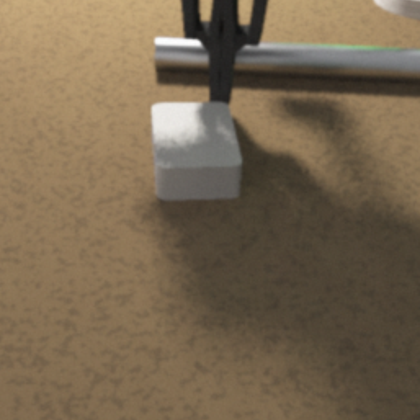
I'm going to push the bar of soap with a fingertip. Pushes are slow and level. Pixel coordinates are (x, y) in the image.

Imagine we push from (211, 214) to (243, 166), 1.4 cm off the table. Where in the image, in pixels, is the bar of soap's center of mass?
(194, 148)

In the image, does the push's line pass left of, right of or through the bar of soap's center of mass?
Right of it

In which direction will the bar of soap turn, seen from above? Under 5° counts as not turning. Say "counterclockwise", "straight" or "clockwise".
counterclockwise
